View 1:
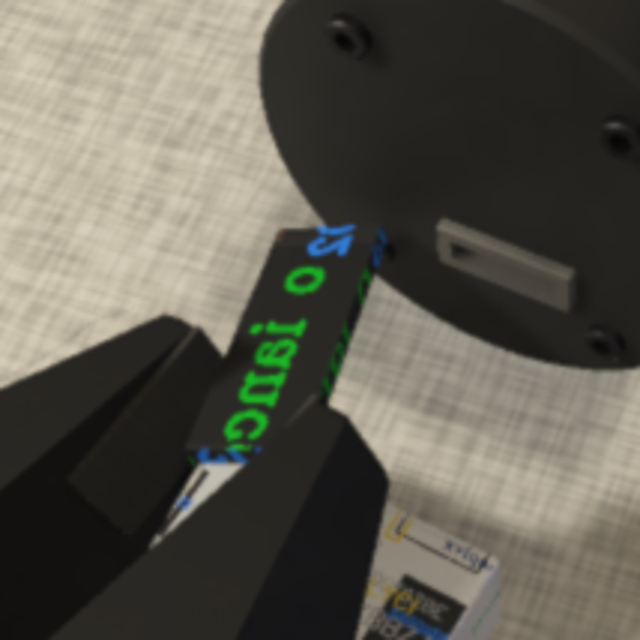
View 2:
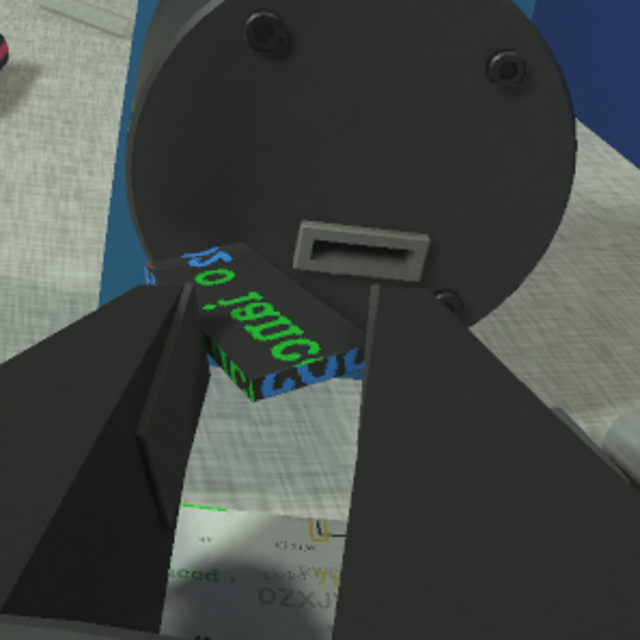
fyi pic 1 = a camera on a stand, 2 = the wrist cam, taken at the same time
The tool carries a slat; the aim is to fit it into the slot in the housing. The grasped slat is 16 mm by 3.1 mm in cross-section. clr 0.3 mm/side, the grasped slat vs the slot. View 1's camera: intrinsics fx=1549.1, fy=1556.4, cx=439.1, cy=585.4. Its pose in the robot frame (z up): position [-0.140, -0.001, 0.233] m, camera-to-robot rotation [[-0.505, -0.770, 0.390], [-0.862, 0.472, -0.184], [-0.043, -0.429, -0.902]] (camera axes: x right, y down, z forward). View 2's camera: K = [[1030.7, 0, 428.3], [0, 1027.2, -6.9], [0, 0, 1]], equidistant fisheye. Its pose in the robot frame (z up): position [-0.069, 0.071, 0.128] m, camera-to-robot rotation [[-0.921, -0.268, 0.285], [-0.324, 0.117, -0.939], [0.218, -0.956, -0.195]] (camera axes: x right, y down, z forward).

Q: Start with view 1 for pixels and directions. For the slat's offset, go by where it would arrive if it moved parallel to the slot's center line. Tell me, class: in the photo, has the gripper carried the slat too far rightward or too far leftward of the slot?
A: It has carried it too far leftward.
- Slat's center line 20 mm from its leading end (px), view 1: (296,326)
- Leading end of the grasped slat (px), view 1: (332,234)
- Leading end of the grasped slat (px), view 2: (194,262)
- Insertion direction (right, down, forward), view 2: [-0.21, -0.24, 0.95]
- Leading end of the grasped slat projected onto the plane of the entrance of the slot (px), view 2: (194,253)
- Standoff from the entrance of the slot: 2.8 mm
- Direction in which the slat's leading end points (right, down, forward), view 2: [-0.50, -0.05, 0.86]
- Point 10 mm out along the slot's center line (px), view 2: (373,286)
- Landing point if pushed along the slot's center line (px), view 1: (342,220)
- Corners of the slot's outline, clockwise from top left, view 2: (313,239), (415,250), (410,270), (309,259)
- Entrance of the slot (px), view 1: (502,270)
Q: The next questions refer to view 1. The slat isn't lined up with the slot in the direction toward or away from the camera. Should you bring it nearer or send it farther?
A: Nearer
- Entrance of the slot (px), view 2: (362,255)
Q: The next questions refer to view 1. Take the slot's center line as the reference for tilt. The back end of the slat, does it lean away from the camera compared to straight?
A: No
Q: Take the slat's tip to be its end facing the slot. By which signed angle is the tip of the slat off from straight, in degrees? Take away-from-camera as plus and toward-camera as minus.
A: +19°
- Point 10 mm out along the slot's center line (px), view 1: (470,324)
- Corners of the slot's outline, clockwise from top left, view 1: (450,241), (556,283), (555,299), (451,258)
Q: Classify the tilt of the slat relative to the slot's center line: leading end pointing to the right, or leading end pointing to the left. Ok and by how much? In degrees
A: 9 degrees left
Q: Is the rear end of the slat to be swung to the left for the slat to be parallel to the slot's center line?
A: Yes
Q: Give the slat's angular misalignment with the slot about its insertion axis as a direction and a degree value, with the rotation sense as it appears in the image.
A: anticlockwise 15 deg
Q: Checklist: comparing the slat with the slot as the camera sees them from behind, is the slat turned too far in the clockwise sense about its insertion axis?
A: No
